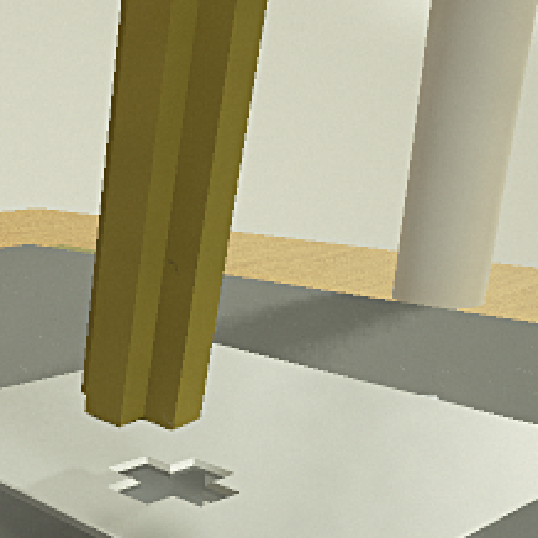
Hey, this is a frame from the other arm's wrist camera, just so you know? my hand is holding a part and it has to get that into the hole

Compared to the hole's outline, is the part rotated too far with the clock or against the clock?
against
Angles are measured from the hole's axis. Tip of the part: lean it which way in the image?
Right
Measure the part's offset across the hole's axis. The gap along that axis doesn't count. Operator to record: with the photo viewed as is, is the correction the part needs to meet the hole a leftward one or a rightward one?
Rightward
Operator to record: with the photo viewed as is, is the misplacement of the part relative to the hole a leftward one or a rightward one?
Leftward
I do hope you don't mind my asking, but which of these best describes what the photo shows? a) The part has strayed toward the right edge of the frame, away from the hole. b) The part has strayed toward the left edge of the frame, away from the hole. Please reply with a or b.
b
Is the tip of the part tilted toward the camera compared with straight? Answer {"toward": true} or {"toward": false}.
{"toward": false}
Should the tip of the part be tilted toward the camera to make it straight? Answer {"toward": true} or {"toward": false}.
{"toward": true}
